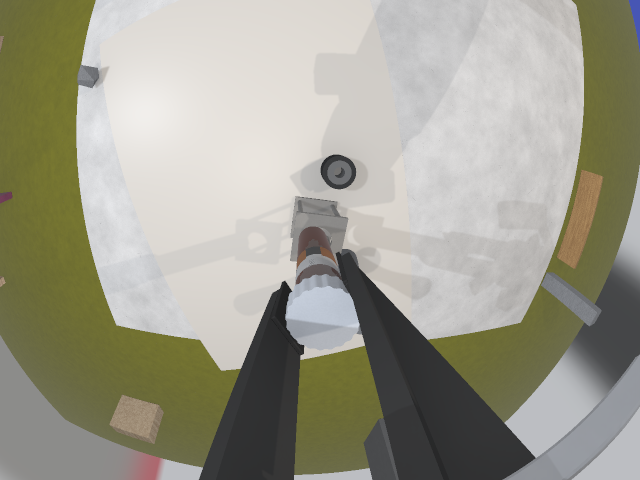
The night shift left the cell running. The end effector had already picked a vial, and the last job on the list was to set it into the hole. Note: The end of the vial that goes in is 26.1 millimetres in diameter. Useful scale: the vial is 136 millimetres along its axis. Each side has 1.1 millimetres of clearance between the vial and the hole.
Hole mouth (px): (317, 241)
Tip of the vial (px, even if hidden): (312, 240)
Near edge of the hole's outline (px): (314, 227)
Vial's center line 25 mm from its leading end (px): (313, 247)
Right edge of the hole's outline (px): (331, 237)
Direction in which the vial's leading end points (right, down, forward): [-0.06, -0.25, 0.97]
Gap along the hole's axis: 12 mm
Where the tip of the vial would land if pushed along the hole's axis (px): (311, 235)
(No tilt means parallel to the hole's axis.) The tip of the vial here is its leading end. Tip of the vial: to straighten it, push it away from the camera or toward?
Toward
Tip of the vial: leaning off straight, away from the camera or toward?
Away
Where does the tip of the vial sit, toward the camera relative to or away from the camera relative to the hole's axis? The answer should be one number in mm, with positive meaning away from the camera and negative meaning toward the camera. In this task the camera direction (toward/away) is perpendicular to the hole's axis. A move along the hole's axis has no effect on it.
-7
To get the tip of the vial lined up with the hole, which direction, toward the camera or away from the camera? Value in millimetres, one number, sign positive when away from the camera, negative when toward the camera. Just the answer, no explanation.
7
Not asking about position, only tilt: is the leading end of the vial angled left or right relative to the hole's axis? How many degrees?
Right, 0.6°
